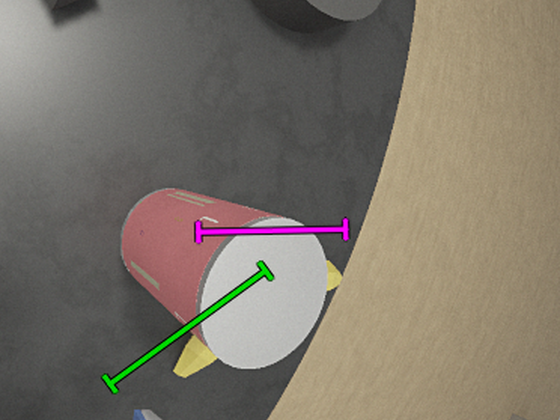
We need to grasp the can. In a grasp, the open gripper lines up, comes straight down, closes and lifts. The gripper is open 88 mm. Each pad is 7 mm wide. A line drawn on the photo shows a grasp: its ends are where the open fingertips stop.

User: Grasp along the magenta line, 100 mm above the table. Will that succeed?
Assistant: No.
